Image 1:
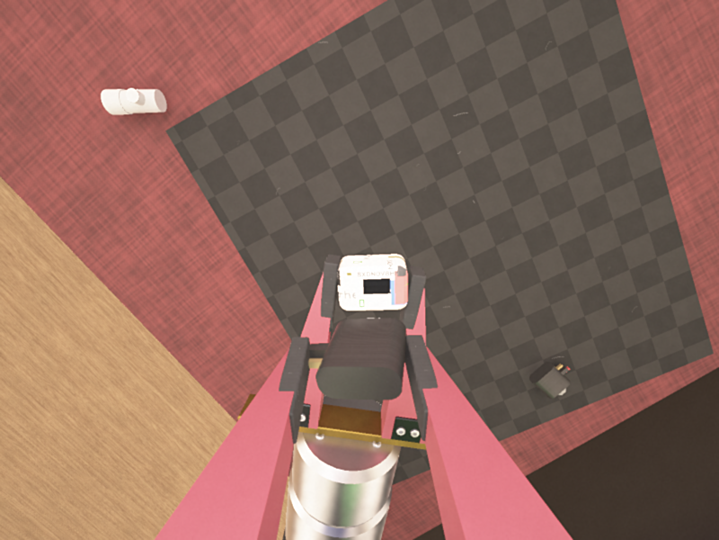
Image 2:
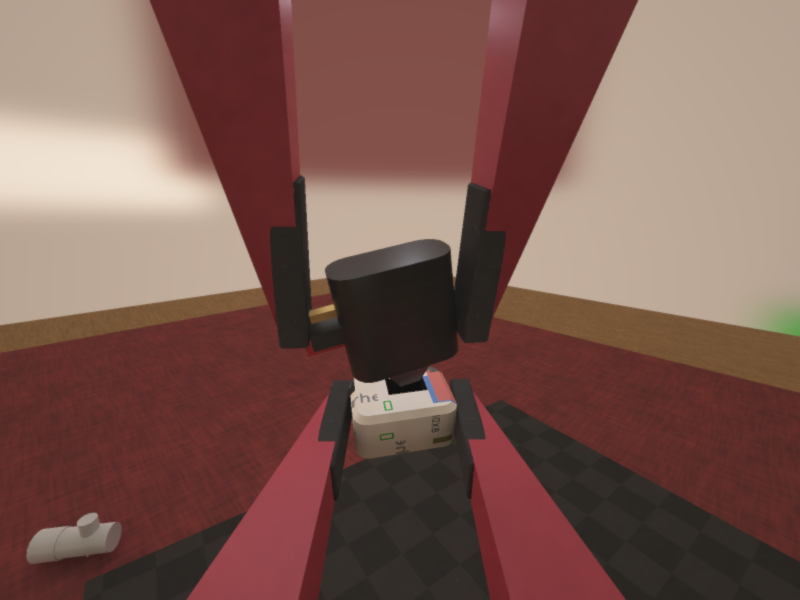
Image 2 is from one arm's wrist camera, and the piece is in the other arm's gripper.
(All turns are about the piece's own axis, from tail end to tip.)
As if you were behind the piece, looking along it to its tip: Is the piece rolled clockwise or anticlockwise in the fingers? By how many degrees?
Anticlockwise, 9°
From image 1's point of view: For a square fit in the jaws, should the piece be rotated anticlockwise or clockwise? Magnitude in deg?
Clockwise, 9°
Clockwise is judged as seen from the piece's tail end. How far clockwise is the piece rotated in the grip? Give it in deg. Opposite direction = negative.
-9
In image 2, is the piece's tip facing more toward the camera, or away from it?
Away
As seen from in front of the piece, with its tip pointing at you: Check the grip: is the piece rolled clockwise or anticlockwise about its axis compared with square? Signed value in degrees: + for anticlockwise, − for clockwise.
-9
